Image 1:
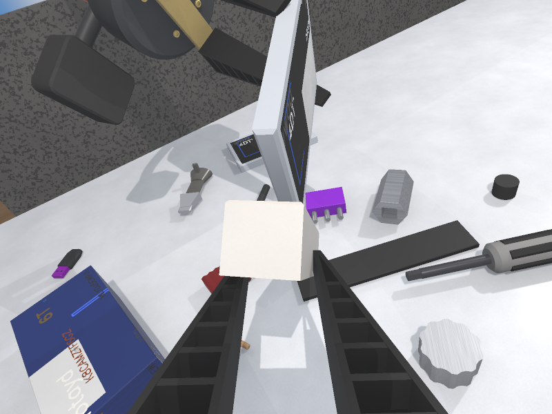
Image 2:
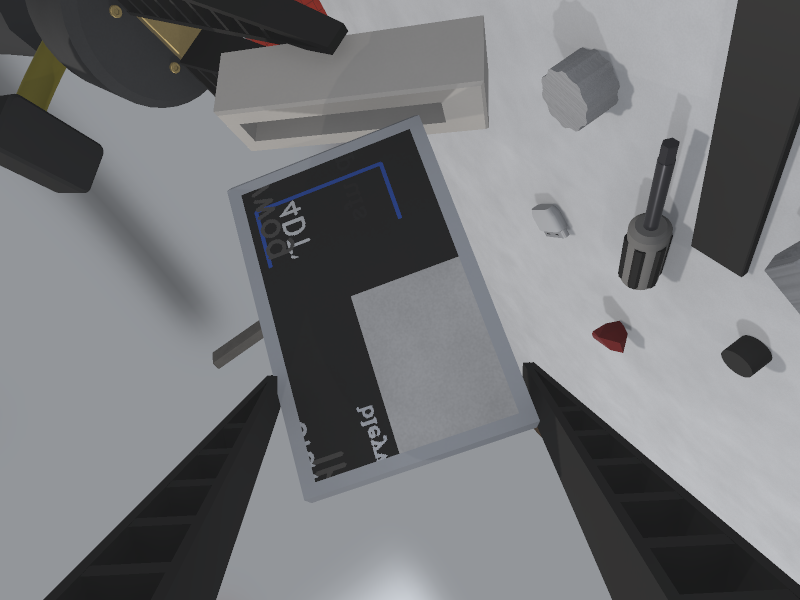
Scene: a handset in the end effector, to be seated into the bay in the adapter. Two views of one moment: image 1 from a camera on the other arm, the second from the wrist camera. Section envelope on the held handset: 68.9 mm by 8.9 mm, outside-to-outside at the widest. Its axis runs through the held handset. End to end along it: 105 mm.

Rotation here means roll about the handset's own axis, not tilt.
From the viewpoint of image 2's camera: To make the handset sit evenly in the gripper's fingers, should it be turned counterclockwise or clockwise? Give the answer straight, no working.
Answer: clockwise

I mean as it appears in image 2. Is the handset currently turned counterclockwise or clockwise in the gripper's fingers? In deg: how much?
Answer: 9° counterclockwise

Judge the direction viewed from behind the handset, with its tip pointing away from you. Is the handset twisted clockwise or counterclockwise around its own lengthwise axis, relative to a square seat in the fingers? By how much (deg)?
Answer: 9° counterclockwise
